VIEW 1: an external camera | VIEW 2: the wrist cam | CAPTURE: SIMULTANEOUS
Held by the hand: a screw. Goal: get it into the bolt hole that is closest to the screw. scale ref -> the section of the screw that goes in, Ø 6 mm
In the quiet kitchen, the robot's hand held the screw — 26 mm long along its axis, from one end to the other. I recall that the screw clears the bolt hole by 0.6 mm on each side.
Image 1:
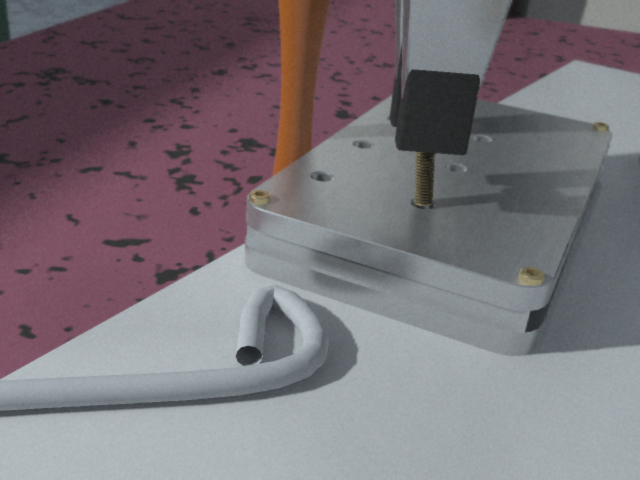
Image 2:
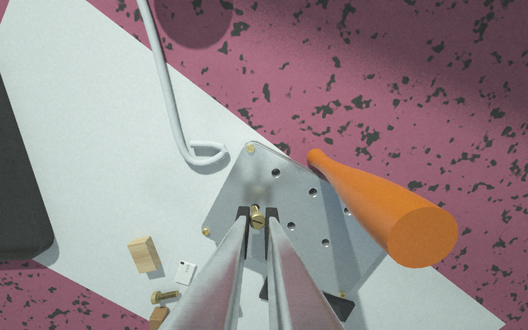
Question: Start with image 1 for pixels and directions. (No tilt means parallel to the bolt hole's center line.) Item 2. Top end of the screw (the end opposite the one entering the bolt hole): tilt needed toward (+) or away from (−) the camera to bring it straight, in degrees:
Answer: 6°
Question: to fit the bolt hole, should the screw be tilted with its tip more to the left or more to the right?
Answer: left
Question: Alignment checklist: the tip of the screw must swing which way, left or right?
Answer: left
